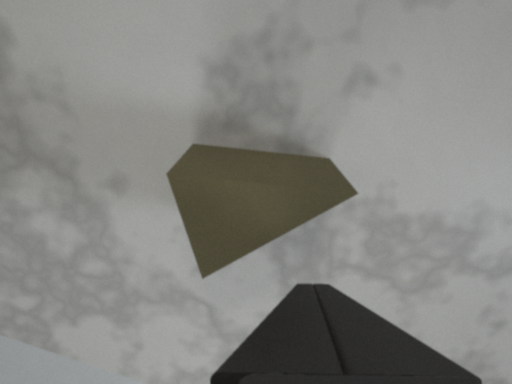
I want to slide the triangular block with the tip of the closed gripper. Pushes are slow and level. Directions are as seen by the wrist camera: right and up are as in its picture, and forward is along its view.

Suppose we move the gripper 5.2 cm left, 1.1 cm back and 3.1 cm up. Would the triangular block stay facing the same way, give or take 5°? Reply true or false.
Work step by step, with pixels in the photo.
The push goes from (312, 287) to (166, 207).
In the photo, it goes mostly left.
The center of mass is at (244, 193). Projected to the push's height, it's at (242, 210).
The push's line passes below the center of mass.
Pushing left, below the center of mass, turns it clockwise.
Answer: false
